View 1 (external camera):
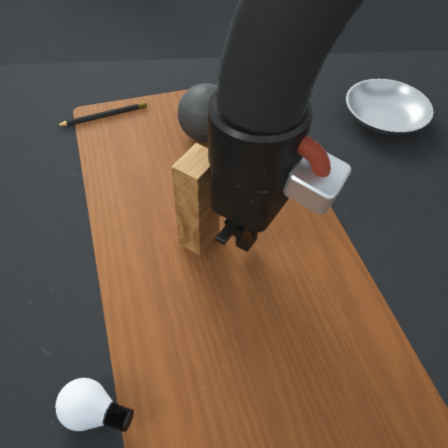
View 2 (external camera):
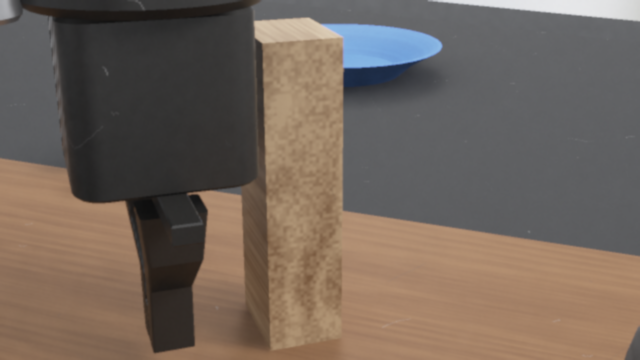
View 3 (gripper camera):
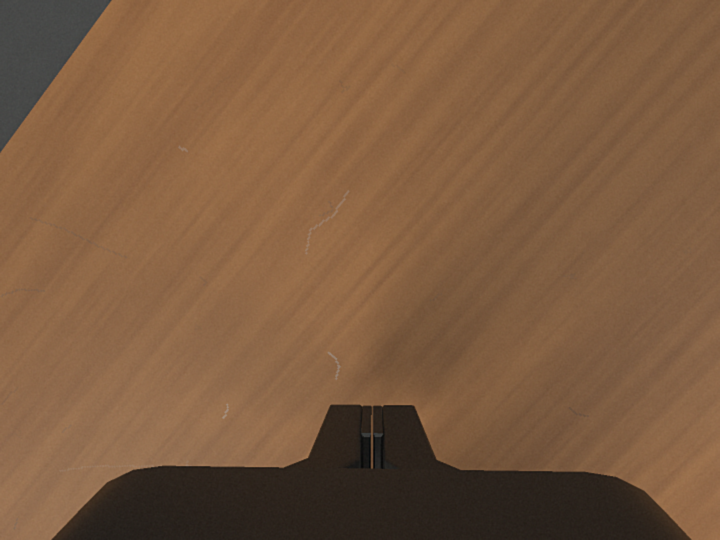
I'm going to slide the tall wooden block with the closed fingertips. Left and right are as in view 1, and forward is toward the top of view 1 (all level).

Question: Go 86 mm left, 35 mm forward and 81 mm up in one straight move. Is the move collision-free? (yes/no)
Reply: no
